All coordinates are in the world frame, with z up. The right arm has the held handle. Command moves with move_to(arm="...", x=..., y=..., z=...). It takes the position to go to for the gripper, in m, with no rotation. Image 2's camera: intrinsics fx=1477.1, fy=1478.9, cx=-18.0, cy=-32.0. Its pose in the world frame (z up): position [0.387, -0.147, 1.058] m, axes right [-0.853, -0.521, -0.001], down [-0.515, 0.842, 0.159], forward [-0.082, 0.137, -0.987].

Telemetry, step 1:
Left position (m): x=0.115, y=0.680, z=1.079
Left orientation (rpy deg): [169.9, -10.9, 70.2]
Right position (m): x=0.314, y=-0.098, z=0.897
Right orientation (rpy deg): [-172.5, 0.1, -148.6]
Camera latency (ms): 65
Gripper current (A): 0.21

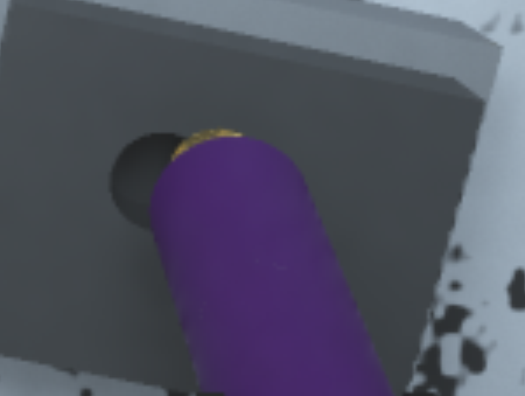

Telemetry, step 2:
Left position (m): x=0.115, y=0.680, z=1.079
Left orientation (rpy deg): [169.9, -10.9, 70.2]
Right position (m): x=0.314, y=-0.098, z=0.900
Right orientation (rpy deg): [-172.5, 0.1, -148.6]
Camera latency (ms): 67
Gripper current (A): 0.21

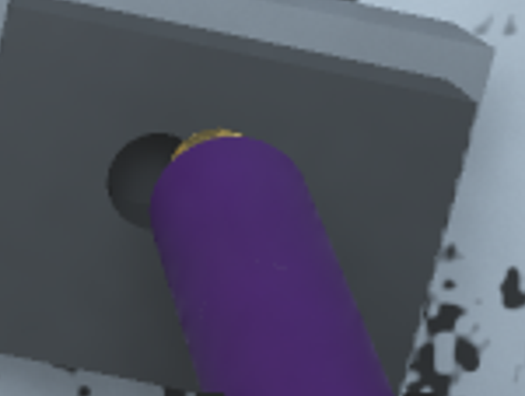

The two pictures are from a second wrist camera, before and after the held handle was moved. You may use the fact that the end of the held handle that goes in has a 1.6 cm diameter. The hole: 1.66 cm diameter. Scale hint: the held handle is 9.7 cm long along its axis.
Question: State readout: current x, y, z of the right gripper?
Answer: x=0.314, y=-0.098, z=0.900
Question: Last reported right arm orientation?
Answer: [-172.5, 0.1, -148.6]
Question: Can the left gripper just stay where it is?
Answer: move_to(arm="left", x=0.115, y=0.680, z=1.079)
